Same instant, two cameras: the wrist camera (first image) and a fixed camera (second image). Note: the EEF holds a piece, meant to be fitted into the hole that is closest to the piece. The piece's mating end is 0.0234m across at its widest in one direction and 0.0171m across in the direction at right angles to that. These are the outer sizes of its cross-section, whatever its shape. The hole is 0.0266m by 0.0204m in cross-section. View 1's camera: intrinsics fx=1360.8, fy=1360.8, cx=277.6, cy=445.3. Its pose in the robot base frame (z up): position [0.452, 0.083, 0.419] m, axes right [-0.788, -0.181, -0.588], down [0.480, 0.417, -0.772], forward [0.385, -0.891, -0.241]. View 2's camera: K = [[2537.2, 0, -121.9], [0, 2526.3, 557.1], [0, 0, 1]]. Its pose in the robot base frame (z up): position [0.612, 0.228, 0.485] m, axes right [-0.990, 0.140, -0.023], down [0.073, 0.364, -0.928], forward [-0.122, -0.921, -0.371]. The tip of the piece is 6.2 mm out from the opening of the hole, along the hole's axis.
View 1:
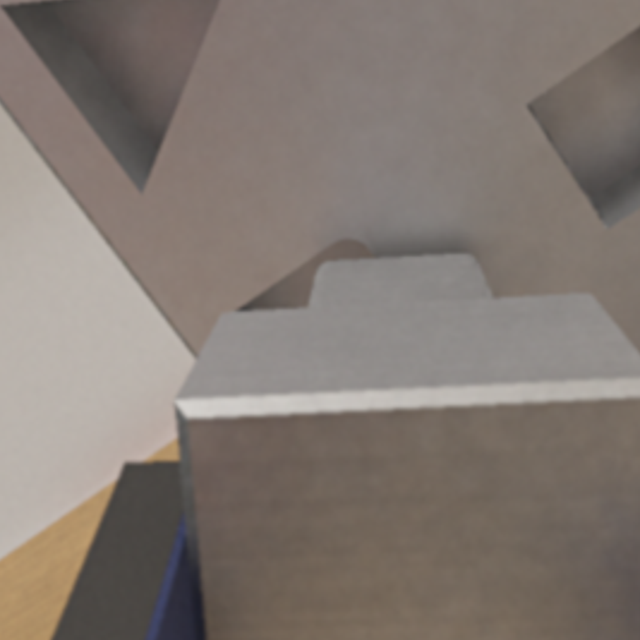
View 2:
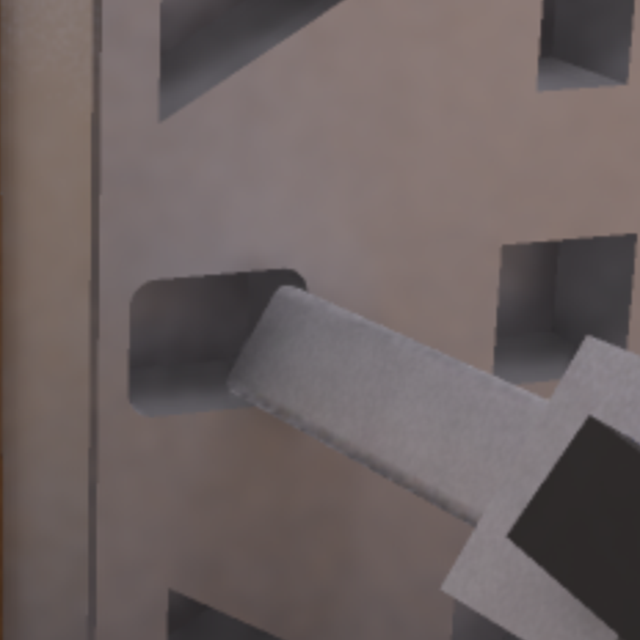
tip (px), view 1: [399, 315]
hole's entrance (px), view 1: [320, 332]
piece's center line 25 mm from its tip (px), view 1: [402, 355]
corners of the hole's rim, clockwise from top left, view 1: [211, 327], [354, 228], [432, 338], [289, 430]
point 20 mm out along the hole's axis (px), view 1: [309, 375]
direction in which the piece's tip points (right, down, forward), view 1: [0.07, -0.29, 0.95]
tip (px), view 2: [315, 368]
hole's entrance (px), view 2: [217, 343]
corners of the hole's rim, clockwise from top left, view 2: [129, 281], [308, 266], [302, 401], [127, 419]
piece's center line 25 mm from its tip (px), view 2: [402, 412]
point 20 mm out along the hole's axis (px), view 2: [270, 384]
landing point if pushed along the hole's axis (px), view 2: [298, 356]
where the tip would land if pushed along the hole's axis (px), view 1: [400, 304]

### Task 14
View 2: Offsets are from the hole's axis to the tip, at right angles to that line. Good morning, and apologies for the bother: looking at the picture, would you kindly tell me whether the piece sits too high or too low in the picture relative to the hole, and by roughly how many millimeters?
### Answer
Too low, by 3 mm

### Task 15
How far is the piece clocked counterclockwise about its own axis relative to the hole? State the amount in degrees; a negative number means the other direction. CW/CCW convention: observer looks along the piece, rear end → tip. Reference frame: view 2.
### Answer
-32

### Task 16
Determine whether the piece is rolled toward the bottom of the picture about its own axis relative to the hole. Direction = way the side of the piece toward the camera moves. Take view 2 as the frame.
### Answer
no

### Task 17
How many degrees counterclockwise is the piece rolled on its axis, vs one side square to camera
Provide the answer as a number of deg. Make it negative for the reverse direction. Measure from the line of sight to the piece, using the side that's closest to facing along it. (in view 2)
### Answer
-2

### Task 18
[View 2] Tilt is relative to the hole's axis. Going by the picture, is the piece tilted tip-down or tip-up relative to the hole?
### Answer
tip-down

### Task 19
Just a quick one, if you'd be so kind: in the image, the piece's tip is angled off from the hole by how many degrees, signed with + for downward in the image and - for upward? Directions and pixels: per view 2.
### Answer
+3°

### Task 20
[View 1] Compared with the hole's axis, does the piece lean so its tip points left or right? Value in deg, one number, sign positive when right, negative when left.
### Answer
-1
